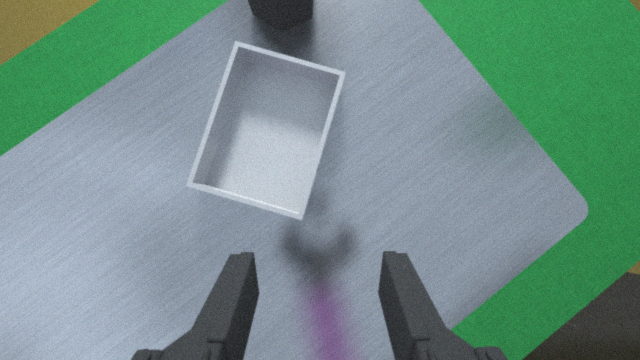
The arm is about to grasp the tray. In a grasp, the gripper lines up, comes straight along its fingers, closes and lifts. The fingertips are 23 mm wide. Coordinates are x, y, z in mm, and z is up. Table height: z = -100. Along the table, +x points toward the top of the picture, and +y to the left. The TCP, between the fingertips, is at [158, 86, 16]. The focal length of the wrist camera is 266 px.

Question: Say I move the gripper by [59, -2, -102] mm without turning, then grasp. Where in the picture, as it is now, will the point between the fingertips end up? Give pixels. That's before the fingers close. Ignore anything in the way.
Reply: [321, 171]

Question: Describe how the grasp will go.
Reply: It's held firmly, and lifts cleanly.
